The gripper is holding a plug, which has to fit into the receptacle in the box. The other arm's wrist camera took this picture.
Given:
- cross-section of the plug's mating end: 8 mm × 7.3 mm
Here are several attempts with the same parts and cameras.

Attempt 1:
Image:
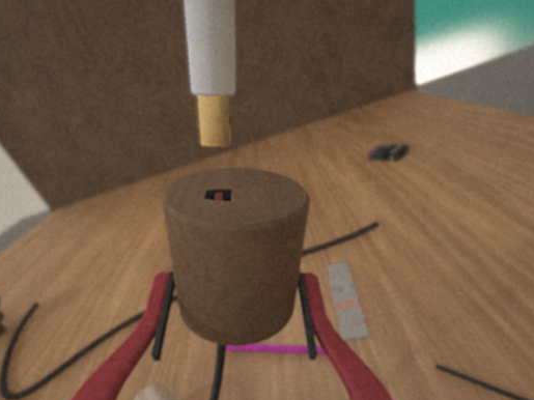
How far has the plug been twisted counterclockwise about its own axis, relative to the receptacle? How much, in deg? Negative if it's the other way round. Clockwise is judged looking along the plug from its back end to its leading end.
0

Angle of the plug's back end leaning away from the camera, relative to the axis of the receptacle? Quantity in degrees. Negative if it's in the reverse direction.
0

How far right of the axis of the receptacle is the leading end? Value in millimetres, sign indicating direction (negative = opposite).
0.0
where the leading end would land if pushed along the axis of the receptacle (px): (218, 194)
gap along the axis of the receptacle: 14.5 mm

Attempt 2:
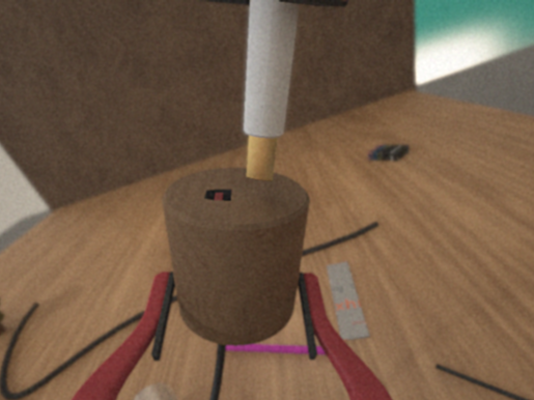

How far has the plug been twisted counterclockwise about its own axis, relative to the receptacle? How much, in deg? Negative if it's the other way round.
-8

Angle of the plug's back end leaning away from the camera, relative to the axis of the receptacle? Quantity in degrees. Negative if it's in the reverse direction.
-1

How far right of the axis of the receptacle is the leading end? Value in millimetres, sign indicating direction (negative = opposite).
+12.1
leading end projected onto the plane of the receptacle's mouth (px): (259, 194)
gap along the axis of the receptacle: 5.8 mm

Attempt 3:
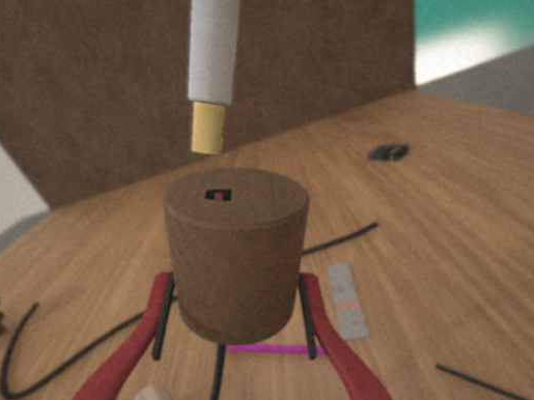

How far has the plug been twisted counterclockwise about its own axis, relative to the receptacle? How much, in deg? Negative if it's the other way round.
+1

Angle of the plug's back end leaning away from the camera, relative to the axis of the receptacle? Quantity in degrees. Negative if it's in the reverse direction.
+9

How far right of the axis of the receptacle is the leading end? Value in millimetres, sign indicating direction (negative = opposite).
-2.5
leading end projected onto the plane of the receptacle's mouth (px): (209, 195)
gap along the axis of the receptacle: 12.3 mm

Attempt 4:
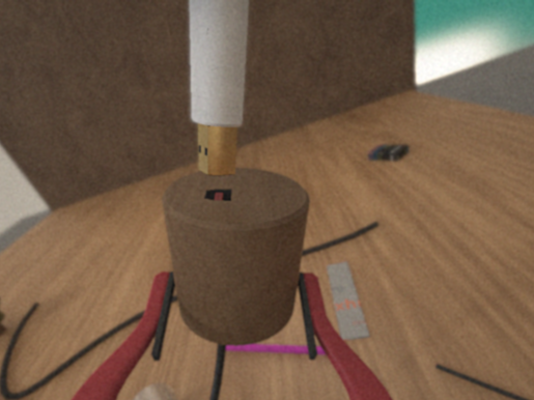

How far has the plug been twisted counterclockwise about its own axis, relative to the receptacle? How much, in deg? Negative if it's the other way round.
+32

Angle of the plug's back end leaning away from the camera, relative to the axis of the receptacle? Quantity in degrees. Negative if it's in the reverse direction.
+6

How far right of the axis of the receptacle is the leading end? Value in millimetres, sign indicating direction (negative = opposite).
-0.5
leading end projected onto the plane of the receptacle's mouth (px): (216, 200)
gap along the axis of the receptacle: 8.1 mm

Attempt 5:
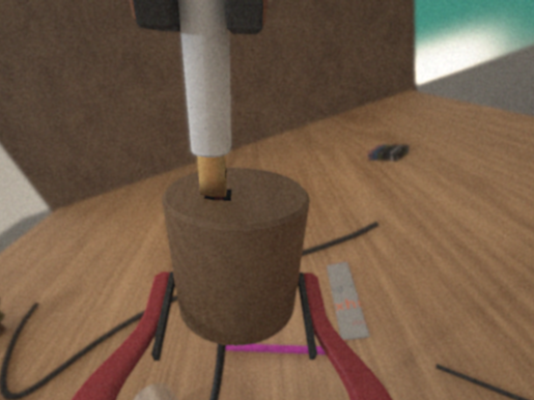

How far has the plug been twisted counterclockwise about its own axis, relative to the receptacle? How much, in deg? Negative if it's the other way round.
0

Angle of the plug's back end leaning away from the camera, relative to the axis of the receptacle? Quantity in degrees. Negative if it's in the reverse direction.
0

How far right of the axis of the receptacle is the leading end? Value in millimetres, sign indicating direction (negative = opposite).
-1.2
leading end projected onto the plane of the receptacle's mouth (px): (214, 193)
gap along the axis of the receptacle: 0.7 mm
